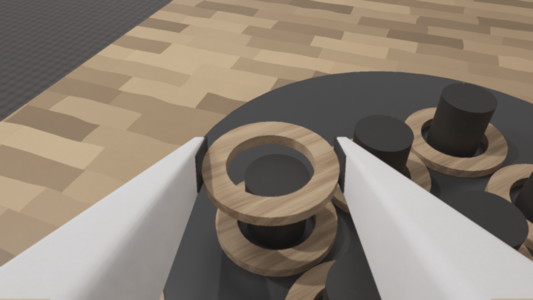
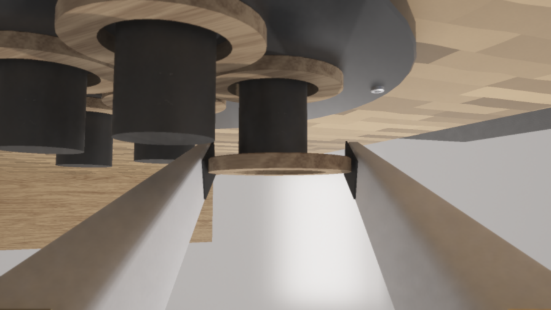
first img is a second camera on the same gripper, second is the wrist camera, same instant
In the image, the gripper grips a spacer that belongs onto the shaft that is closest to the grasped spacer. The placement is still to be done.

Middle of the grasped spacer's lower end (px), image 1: [270, 172]
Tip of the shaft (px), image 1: [277, 176]
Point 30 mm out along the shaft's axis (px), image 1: [278, 107]
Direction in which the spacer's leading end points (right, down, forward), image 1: [0.00, 0.75, 0.67]
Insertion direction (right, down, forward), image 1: [0.00, 0.75, 0.67]
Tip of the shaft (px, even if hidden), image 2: [272, 156]
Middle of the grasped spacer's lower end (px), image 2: [279, 159]
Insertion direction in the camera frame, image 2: [0.00, -1.00, 0.09]
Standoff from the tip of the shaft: 1 mm
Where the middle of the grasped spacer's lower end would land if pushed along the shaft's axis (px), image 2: [279, 156]
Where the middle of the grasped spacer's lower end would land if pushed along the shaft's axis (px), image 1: [270, 174]
